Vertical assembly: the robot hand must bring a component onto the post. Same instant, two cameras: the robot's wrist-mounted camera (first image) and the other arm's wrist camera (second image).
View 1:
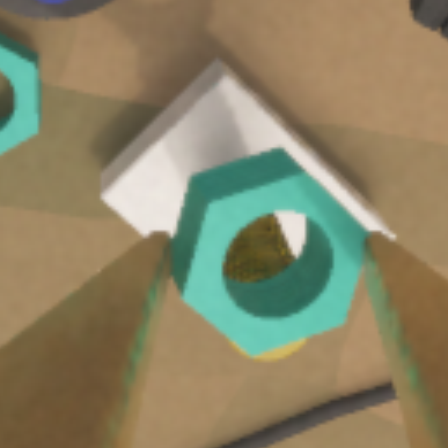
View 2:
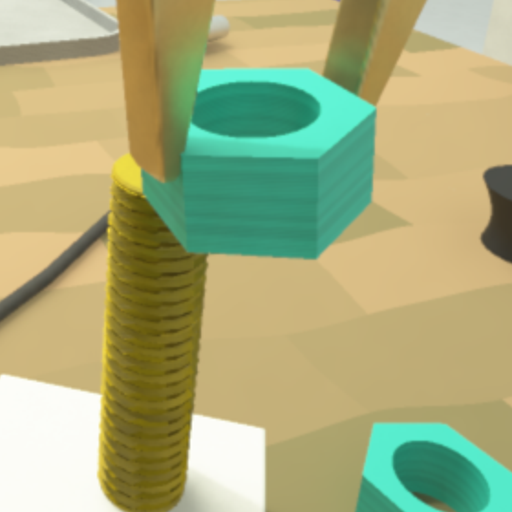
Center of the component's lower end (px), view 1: (254, 232)
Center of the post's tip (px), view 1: (269, 318)
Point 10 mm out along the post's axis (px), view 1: (277, 345)
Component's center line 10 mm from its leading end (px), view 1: (271, 256)
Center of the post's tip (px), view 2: (163, 169)
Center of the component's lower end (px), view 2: (252, 199)
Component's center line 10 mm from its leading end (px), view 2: (251, 132)
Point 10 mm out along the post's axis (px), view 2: (167, 107)
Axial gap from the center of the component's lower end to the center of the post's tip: 2 mm
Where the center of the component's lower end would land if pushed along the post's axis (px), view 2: (251, 211)
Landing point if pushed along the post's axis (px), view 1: (253, 228)
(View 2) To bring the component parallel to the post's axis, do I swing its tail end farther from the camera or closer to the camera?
Farther
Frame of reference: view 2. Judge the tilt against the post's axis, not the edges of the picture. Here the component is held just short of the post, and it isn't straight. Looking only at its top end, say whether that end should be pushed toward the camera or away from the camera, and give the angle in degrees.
Away from the camera, 4°
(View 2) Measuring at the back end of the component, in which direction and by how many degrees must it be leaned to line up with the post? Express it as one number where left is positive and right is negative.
-7°
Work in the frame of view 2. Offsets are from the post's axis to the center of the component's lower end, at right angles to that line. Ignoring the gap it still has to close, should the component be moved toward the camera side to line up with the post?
No
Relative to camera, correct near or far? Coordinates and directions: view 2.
Far
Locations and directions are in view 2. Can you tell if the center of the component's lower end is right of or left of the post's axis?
Right
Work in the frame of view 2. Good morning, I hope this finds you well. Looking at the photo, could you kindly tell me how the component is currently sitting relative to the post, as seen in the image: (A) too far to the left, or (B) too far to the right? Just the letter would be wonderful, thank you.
B
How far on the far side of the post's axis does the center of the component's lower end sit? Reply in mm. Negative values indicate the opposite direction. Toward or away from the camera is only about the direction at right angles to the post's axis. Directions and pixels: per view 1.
-16
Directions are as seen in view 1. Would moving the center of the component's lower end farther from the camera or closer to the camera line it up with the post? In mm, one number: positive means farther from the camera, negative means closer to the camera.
16
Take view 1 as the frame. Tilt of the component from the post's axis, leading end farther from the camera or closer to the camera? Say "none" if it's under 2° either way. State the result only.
Closer
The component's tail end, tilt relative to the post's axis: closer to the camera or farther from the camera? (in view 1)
Farther
